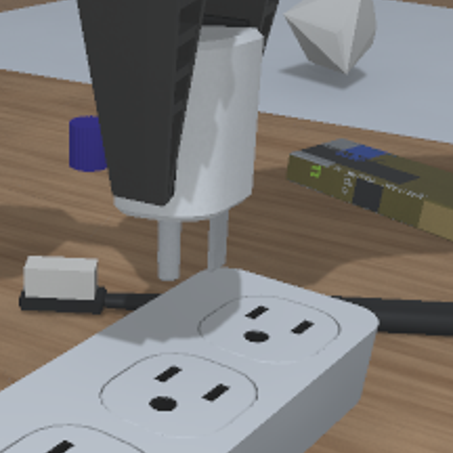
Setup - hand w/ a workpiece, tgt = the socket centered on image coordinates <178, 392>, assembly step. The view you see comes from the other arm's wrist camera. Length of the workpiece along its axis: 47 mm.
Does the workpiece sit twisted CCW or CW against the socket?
It sits twisted 6° CCW.

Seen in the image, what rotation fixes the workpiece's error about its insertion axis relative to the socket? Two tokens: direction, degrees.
clockwise 6

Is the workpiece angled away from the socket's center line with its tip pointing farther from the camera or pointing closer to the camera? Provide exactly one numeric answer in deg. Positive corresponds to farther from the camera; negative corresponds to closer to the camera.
-6

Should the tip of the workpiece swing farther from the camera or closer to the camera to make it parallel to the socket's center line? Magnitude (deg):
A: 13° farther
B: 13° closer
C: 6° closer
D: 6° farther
D

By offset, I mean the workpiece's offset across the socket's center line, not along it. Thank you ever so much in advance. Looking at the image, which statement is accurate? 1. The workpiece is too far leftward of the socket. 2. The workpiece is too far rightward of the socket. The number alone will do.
1

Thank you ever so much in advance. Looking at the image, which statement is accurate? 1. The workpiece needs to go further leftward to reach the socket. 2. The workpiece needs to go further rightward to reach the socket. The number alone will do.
2

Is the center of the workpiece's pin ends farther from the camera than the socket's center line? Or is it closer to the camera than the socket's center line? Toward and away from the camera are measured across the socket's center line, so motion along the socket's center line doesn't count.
Farther

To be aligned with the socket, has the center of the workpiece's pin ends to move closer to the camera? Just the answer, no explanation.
Yes

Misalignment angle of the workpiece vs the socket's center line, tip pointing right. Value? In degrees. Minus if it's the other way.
3

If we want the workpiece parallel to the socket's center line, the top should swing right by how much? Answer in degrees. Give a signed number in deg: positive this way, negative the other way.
3

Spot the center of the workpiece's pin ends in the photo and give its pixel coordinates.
x=180, y=270

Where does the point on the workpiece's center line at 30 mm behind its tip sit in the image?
x=185, y=129

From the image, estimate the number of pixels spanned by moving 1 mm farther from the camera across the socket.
2.4

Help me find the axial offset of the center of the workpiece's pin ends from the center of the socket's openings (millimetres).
17.7 mm

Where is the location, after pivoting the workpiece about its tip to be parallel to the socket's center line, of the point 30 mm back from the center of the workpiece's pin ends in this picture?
x=192, y=132

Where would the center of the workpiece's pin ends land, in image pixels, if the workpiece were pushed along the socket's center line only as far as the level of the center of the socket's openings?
x=175, y=340
